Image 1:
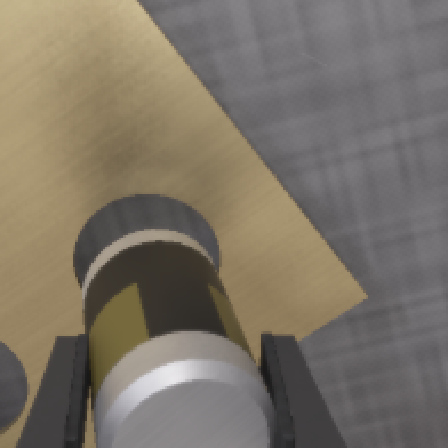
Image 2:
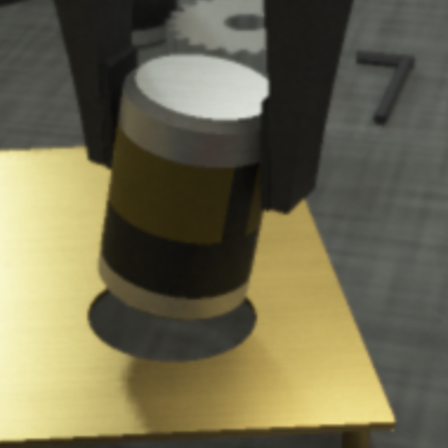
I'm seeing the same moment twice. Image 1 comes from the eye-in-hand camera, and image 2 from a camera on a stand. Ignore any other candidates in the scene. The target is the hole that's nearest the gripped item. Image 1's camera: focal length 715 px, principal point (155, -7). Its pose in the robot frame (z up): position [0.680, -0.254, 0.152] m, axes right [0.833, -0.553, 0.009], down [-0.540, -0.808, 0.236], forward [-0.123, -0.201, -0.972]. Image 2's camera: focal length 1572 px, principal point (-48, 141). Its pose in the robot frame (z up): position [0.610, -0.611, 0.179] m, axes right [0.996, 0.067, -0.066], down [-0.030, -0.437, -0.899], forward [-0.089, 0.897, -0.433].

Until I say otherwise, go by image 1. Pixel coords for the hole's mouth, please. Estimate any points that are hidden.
(146, 260)
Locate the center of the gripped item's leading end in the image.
(149, 287)
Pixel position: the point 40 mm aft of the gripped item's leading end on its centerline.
(185, 428)
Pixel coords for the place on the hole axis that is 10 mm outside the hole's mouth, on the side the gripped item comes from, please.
(146, 288)
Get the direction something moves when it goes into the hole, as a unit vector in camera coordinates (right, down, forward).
[-0.01, -0.24, 0.97]
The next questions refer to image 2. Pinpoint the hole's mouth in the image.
(171, 314)
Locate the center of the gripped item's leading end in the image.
(171, 283)
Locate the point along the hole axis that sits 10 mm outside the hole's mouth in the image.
(171, 272)
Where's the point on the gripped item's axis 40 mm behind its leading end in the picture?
(201, 107)
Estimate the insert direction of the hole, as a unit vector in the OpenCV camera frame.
[0.07, 0.90, 0.43]
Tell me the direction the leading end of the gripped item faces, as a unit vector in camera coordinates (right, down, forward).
[-0.08, 0.87, 0.48]
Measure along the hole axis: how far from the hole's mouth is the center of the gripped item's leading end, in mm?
8.2 mm
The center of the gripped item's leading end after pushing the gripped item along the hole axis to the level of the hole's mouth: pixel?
(171, 317)
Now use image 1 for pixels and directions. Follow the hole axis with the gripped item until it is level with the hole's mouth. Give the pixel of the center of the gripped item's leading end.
(149, 264)
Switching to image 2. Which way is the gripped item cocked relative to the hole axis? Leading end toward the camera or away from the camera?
Away
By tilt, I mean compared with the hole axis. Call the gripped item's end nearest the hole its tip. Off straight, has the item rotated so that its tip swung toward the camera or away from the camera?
Away from the camera
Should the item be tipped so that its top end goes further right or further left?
left
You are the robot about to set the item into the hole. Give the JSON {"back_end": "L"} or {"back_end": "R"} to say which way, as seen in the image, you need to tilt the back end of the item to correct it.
{"back_end": "L"}
